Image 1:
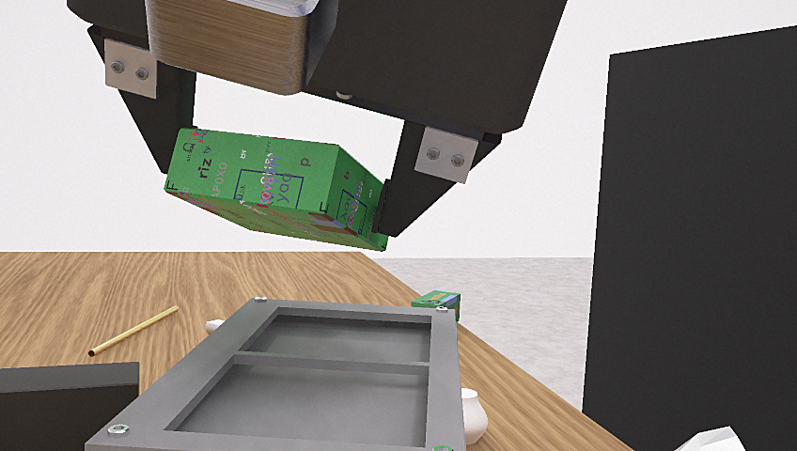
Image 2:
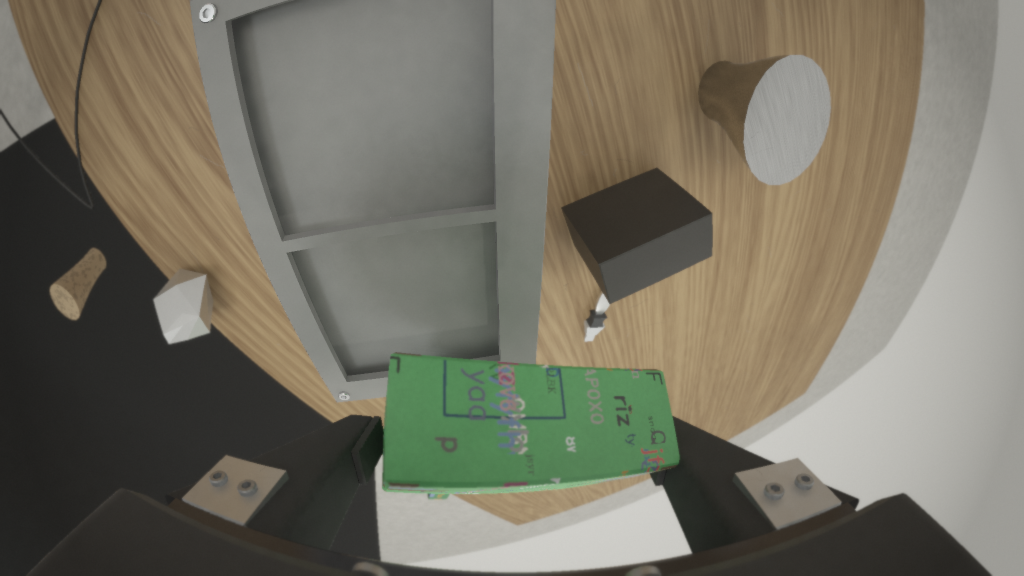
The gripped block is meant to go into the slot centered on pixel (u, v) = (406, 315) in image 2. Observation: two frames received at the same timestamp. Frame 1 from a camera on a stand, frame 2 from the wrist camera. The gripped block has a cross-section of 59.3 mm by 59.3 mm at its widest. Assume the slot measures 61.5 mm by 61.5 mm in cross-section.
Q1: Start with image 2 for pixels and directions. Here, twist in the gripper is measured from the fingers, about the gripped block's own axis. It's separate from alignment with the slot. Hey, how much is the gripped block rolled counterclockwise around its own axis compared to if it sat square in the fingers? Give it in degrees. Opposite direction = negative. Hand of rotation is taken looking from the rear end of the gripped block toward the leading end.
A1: -20

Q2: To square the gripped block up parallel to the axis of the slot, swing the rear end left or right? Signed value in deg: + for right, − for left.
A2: 8

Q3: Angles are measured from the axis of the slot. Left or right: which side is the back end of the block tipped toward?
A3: Left

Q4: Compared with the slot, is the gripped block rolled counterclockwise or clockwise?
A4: Clockwise

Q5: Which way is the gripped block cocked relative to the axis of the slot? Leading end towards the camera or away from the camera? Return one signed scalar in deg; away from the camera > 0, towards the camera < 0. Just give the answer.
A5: -18

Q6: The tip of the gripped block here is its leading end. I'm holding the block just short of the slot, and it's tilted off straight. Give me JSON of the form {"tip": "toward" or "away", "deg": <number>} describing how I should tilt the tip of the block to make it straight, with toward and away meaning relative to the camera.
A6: {"tip": "away", "deg": 18}

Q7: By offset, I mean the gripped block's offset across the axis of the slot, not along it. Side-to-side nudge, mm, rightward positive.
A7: -24.2 mm

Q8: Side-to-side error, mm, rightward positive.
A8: 24.2 mm
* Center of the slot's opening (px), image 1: (344, 331)
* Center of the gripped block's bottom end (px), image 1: (281, 224)
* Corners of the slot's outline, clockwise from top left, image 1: (278, 306), (431, 315), (429, 362), (237, 350)
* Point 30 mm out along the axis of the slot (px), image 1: (348, 248)
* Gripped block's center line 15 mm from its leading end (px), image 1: (290, 183)
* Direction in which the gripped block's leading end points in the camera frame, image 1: [-0.20, 0.96, -0.17]
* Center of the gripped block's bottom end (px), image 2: (500, 402)
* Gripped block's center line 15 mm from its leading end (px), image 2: (504, 459)
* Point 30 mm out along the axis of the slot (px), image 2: (408, 392)
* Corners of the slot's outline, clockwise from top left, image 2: (286, 252), (496, 221), (500, 360), (346, 382)
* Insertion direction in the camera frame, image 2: [-0.22, -0.64, 0.73]
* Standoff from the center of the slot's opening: 0.0373 m
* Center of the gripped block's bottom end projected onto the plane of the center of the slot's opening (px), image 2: (479, 307)
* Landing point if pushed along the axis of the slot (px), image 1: (278, 326)
